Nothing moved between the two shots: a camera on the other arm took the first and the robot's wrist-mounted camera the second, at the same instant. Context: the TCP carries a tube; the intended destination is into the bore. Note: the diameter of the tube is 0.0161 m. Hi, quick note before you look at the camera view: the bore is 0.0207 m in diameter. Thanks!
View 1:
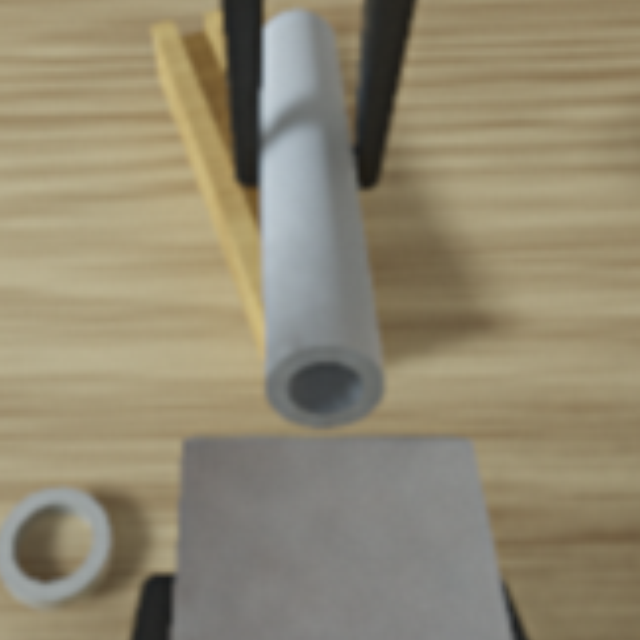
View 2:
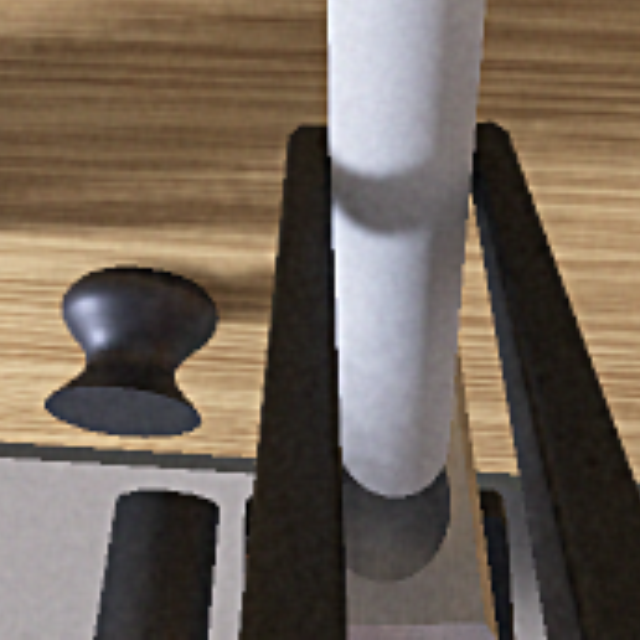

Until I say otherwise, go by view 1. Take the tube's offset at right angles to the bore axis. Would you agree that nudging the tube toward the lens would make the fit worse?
No

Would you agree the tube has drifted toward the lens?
No

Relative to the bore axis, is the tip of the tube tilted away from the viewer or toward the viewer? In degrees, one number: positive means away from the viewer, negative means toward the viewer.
-7

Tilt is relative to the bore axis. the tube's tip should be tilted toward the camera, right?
no

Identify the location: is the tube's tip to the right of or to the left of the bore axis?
right

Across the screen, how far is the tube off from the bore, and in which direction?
1.2 mm to the right

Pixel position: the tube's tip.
x=325, y=388

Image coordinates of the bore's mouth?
x=324, y=505

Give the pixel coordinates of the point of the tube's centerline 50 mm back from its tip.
x=308, y=173

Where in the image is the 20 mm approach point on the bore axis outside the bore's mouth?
x=315, y=368

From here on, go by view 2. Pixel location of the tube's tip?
x=391, y=429

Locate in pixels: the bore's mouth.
x=381, y=492

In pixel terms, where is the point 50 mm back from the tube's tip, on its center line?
x=399, y=186

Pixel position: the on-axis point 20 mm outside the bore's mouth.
x=383, y=436

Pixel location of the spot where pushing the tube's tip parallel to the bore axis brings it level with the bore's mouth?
x=389, y=480

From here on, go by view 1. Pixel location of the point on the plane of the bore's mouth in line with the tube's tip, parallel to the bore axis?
x=334, y=511

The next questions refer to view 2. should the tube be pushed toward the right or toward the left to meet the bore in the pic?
toward the left
